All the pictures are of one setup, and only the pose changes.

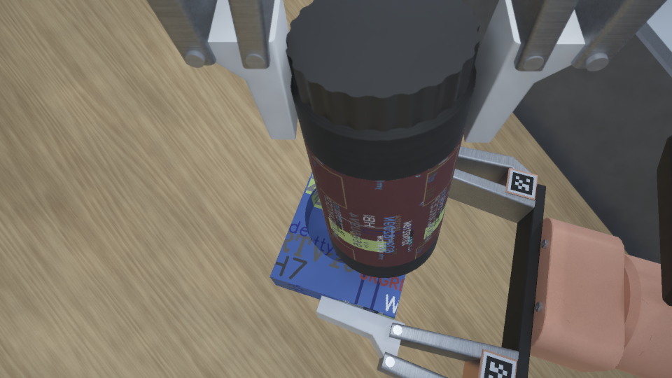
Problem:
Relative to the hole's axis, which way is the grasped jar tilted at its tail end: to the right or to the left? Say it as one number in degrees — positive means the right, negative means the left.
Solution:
-4
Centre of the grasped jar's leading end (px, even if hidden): [382, 227]
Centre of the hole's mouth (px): [357, 214]
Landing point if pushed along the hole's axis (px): [381, 233]

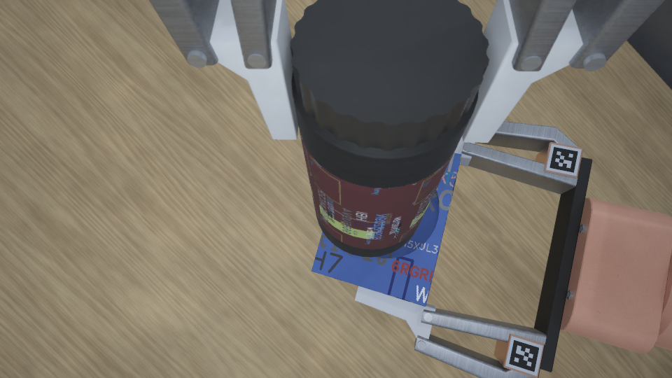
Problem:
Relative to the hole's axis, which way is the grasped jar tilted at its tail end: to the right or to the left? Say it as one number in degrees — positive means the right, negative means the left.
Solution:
13
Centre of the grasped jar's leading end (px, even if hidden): [367, 206]
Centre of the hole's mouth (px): [386, 206]
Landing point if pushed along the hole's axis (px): [373, 211]

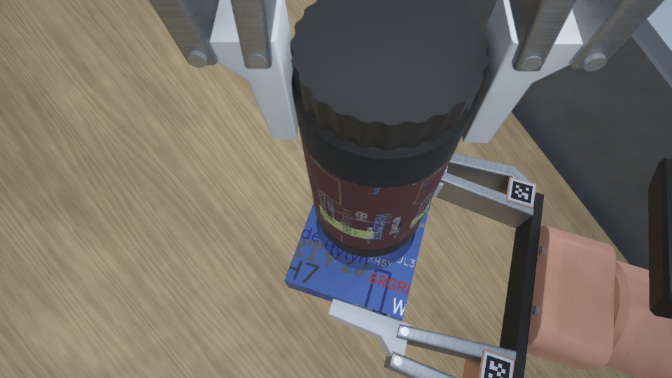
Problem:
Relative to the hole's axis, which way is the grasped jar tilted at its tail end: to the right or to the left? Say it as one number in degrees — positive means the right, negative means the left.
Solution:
0
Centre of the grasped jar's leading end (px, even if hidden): [367, 206]
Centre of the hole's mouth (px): [366, 220]
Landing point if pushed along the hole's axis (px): [366, 220]

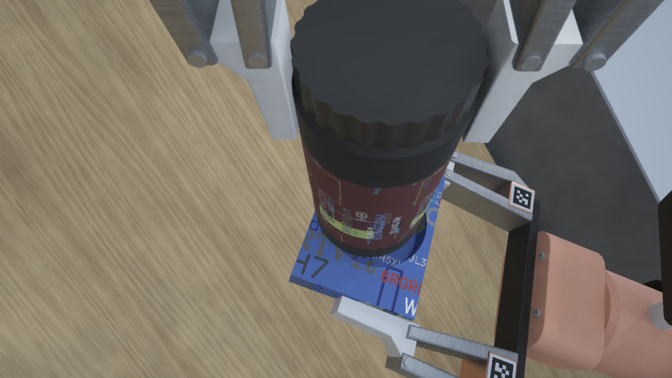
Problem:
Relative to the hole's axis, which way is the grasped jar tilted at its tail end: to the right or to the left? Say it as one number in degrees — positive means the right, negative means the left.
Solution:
-11
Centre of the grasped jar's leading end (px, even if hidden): [367, 206]
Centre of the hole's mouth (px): [377, 215]
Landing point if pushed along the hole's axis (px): [364, 212]
